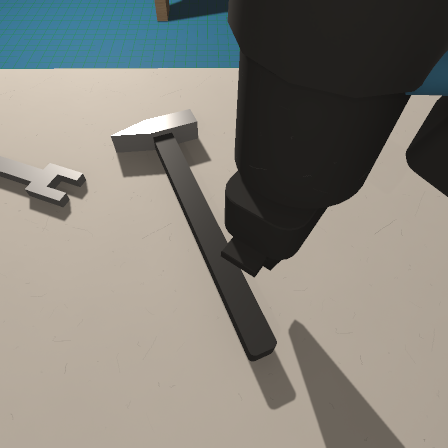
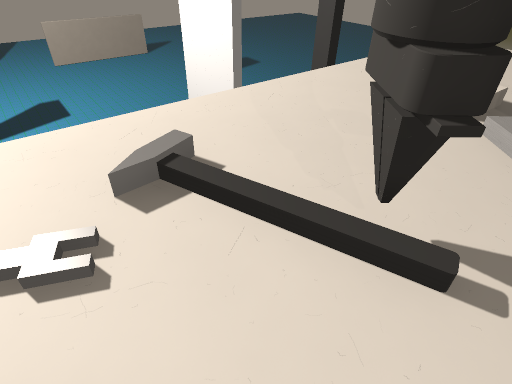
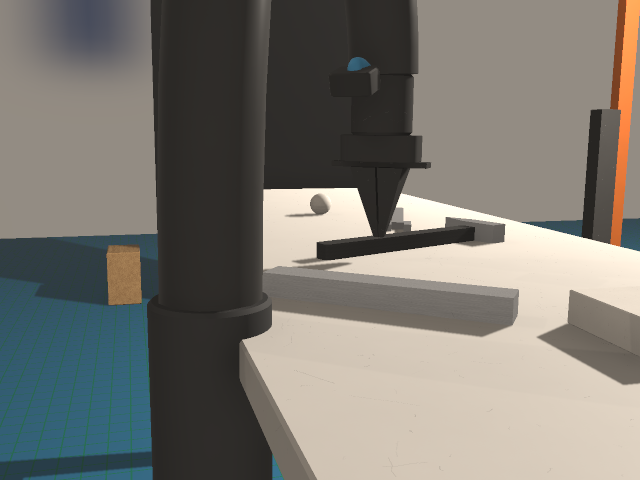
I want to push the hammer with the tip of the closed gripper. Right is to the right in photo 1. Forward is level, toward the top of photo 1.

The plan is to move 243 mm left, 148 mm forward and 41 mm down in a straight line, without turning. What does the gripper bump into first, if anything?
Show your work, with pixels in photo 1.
Path of the gripper's tip: (270, 263) to (42, 164)
Height above the table: 25 mm to -16 mm
After 48 mm, a finger hits the hammer at (216, 240).
Answer: The hammer
